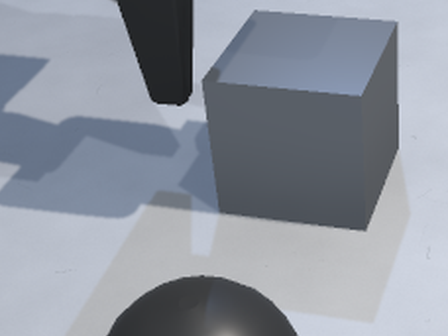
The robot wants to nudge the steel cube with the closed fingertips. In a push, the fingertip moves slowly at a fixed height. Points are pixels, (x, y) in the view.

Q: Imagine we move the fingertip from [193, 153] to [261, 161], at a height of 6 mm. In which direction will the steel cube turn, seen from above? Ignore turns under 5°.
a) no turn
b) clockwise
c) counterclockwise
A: a

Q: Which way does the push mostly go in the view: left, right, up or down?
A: right
